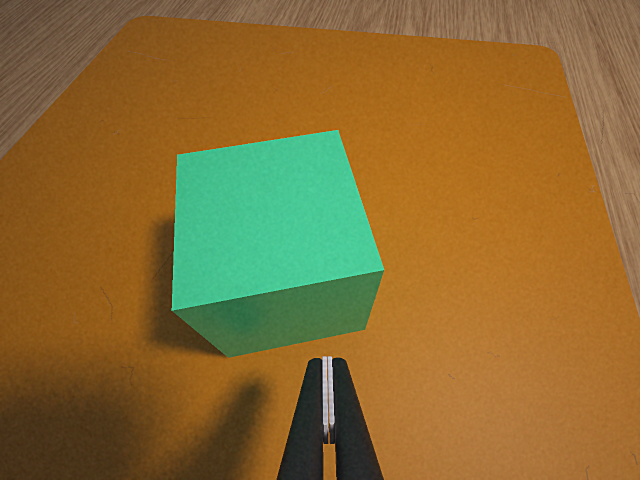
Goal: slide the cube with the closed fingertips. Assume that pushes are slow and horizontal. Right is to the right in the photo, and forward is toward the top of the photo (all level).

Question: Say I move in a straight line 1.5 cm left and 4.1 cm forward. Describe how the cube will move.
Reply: It slides along with almost no turn.

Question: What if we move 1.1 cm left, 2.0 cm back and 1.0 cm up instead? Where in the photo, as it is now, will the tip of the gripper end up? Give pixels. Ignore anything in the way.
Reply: (280, 450)

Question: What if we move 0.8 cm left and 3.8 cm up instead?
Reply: (283, 324)

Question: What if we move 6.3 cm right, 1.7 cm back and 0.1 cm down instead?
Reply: (578, 435)

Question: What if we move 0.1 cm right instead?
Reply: (330, 365)
